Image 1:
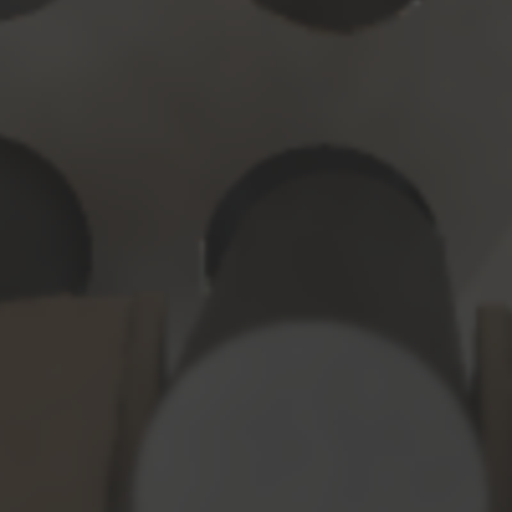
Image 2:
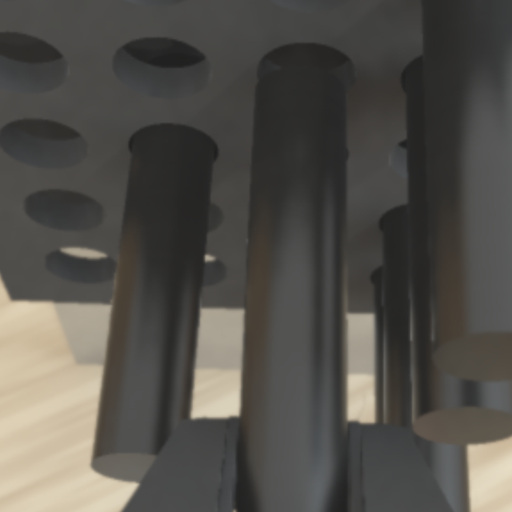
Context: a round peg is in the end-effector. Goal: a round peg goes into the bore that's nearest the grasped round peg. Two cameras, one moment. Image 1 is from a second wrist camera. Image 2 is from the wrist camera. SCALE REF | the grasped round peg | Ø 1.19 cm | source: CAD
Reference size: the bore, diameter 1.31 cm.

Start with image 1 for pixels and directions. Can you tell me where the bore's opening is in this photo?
(323, 268)
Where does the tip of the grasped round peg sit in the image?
(335, 285)
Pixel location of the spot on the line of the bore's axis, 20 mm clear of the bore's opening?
(321, 322)
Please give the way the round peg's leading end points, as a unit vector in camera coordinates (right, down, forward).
[0.01, 0.08, 1.00]
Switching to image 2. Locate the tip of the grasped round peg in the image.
(300, 93)
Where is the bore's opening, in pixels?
(306, 74)
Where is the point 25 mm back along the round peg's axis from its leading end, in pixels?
(296, 266)
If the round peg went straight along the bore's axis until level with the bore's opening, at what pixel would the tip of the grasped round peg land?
(301, 72)
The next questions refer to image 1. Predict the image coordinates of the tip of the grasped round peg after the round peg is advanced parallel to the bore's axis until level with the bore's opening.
(335, 276)
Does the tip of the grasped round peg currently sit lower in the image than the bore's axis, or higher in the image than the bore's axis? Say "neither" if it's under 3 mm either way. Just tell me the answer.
neither
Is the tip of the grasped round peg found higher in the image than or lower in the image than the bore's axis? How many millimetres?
0 mm
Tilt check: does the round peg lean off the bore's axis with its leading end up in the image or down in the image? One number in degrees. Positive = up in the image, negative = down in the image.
-1
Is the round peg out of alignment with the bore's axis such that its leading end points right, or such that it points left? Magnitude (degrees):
1 deg right
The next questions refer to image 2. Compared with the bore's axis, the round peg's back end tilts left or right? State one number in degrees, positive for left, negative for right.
-1
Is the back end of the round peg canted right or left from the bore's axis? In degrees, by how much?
1 deg right
